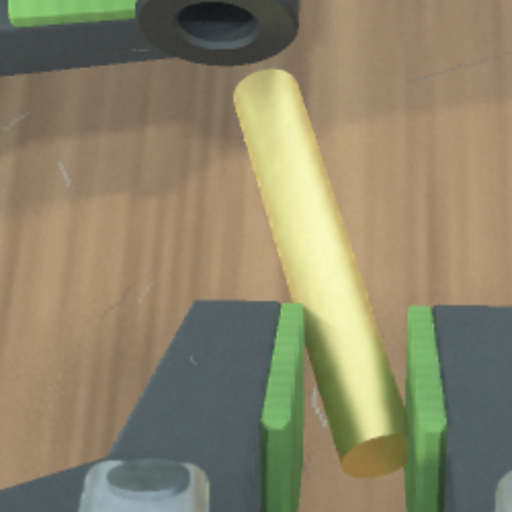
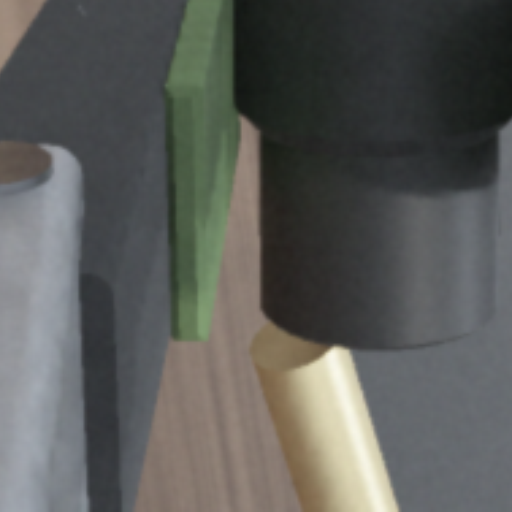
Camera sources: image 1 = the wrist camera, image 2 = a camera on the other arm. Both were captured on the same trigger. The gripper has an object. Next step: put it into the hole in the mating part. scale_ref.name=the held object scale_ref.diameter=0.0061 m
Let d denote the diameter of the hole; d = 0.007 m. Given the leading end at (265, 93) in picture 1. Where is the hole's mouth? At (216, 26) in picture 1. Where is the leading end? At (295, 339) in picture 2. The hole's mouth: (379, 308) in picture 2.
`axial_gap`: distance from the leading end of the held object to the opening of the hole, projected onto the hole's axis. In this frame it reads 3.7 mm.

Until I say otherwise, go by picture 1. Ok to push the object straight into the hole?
Not yet. Swing the object's back end 14° left and 15° away from the camera, pivoting on its leading end. Shift the object 4.7 mm left and 5.0 mm towards the camera. Then slide it straight in.
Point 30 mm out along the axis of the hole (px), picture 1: (196, 339)
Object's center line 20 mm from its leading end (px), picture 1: (317, 259)
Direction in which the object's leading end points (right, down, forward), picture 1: [-0.26, -0.77, 0.59]
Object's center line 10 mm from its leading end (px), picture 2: (333, 459)
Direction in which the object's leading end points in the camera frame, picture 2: [-0.24, -0.88, -0.41]
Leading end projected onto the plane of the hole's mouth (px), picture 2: (295, 283)
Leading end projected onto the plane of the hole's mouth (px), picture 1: (267, 58)
